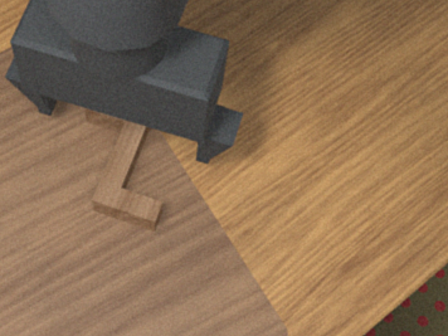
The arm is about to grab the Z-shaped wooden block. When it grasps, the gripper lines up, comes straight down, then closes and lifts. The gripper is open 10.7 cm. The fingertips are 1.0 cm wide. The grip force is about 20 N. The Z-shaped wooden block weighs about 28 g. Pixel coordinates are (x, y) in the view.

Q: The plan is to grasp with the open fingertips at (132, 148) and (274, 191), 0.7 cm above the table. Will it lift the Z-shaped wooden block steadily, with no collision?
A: No.
